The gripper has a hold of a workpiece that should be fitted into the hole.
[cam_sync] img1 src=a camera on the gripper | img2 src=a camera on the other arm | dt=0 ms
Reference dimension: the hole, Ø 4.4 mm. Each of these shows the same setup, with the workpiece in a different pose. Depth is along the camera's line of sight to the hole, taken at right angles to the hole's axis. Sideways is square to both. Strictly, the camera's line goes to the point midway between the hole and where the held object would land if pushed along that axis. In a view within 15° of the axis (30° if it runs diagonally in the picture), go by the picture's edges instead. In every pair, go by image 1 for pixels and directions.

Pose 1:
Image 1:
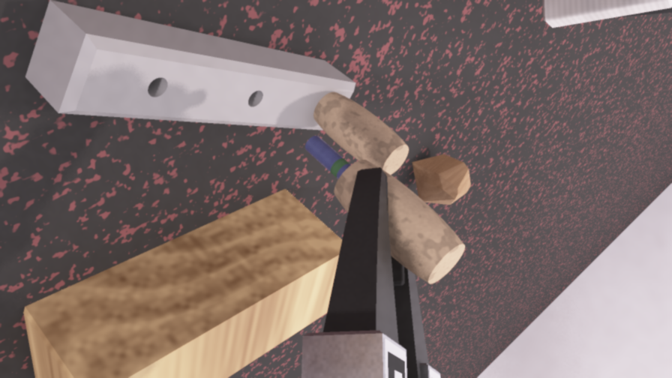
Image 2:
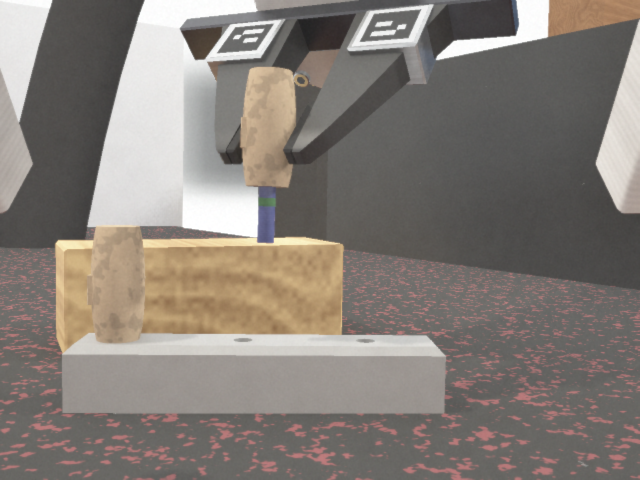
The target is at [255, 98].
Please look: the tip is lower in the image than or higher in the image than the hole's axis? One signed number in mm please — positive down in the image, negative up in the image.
0
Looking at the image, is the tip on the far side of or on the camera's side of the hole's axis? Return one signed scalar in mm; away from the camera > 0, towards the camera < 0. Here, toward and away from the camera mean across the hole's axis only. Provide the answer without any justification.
-5
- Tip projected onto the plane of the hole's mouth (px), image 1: [245, 87]
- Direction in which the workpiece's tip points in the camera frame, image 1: [-0.65, -0.61, 0.45]

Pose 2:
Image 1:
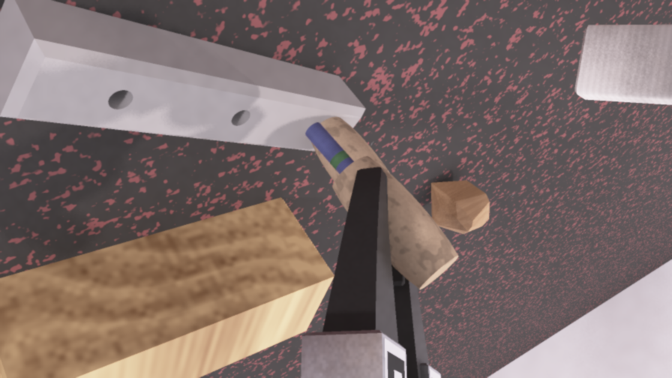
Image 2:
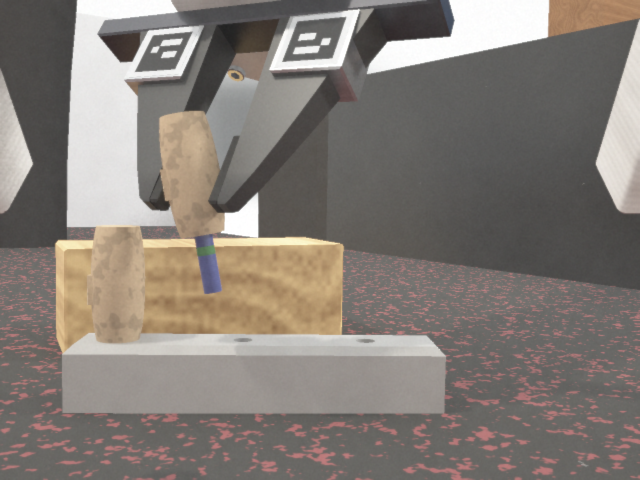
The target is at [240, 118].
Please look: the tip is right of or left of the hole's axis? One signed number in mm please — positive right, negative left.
11
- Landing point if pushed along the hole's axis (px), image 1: [283, 89]
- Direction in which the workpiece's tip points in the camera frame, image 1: [-0.62, -0.72, 0.30]

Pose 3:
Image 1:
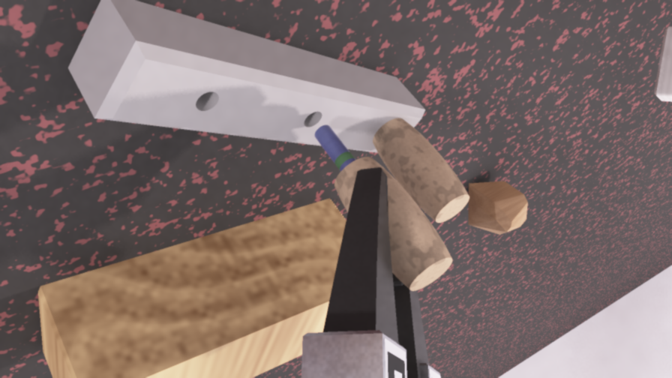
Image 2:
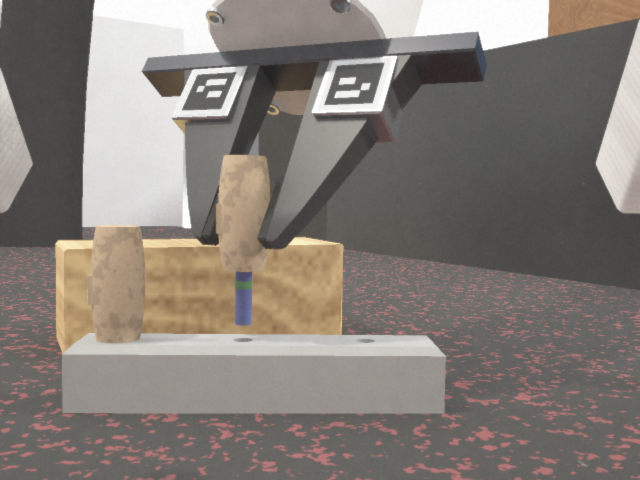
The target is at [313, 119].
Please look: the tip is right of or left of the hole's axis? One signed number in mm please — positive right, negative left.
0
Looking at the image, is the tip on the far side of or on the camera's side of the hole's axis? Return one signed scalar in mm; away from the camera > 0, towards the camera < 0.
0
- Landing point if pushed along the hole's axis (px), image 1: [313, 119]
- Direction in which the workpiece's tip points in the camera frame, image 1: [-0.53, -0.72, 0.45]

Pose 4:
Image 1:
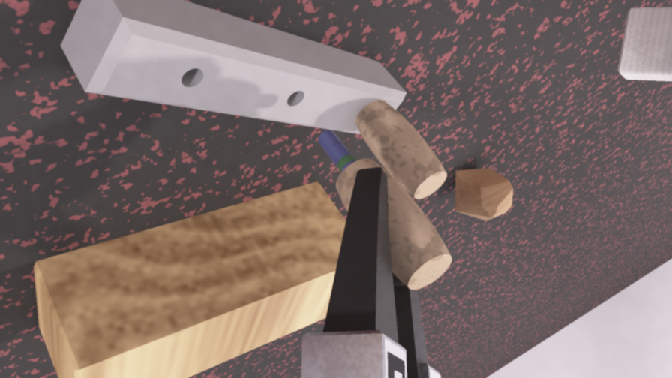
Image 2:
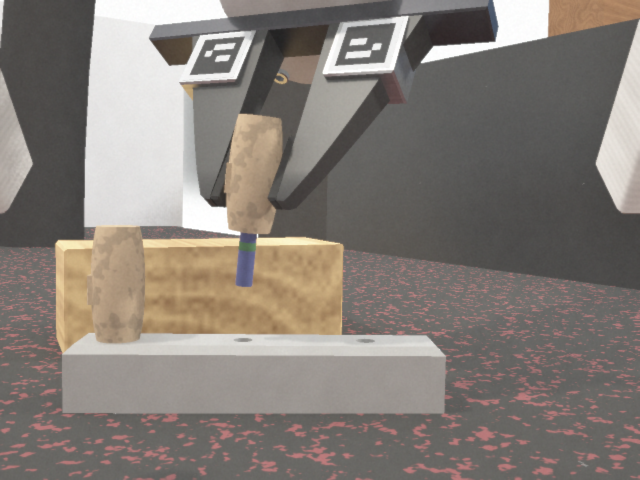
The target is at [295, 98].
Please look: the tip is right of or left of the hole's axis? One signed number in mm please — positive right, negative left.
0
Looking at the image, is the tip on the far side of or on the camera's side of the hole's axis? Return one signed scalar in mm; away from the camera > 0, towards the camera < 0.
0
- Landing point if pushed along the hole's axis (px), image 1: [296, 98]
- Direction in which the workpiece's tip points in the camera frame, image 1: [-0.50, -0.68, 0.54]
